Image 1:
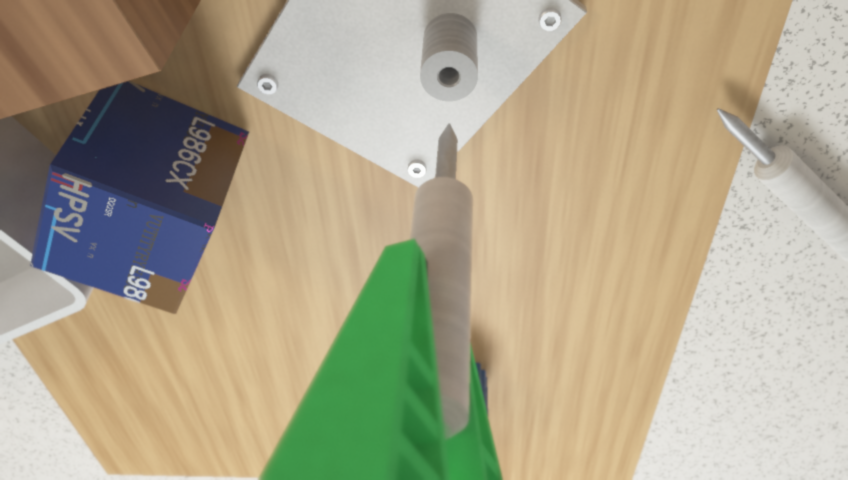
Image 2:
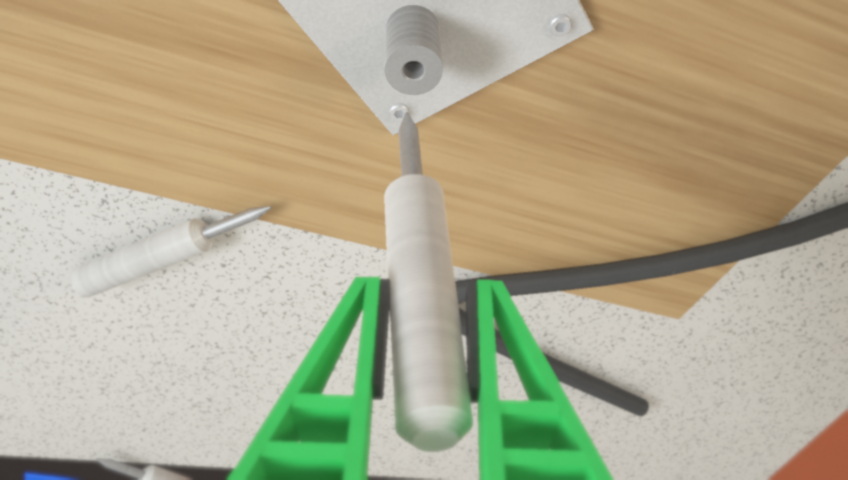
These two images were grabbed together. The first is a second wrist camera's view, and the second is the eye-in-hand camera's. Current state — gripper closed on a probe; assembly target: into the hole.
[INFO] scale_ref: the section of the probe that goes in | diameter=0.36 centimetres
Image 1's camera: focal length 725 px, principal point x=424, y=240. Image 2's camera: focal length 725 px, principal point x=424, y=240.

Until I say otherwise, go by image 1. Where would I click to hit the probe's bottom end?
x=449, y=124

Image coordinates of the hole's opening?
x=448, y=76

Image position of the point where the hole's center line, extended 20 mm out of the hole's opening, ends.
x=446, y=136

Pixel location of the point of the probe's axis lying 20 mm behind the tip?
x=444, y=190

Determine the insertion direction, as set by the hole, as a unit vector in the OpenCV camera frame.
[0.04, -0.70, 0.71]

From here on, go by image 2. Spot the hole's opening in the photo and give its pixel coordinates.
x=413, y=70

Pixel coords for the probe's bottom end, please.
x=406, y=113

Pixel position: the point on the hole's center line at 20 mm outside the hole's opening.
x=415, y=134

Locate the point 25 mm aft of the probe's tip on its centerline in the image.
x=414, y=206

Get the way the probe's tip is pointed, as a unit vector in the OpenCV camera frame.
[-0.07, -0.72, 0.69]

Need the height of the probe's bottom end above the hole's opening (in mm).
14 mm

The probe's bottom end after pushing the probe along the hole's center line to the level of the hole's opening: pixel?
x=406, y=69

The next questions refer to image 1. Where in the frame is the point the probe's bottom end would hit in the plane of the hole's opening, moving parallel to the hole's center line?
x=450, y=83

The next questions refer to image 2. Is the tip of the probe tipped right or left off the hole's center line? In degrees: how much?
left, 3 degrees

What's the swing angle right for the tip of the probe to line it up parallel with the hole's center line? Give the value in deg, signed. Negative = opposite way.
+3

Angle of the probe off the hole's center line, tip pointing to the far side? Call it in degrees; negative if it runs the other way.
0

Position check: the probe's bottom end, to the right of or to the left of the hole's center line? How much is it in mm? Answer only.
left, 1 mm

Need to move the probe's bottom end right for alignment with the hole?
yes
